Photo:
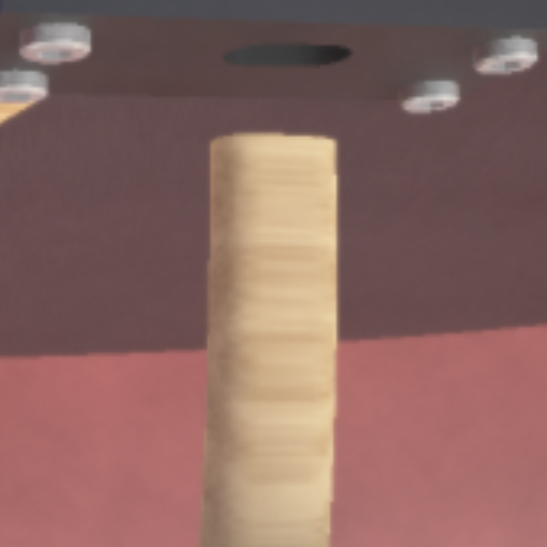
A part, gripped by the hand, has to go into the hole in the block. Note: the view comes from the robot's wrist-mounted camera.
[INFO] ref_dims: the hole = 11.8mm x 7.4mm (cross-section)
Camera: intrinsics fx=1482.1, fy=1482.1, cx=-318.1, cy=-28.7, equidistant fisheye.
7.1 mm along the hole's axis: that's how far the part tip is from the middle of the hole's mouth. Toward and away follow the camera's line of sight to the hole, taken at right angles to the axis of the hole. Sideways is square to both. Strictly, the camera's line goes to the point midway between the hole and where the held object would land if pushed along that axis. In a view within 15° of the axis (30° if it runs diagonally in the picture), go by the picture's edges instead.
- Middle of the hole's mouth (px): (288, 55)
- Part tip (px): (273, 143)
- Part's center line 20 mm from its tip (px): (271, 375)
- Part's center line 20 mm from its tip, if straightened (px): (280, 374)
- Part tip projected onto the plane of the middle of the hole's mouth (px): (268, 64)
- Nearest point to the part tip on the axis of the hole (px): (293, 136)
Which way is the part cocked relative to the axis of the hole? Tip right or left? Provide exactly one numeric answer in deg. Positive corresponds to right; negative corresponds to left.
2
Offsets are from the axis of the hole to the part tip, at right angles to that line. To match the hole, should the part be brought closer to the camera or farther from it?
Closer
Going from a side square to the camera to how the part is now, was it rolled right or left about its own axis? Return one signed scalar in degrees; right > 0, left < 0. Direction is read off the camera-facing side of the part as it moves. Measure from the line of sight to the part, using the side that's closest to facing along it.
22
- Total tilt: 2°
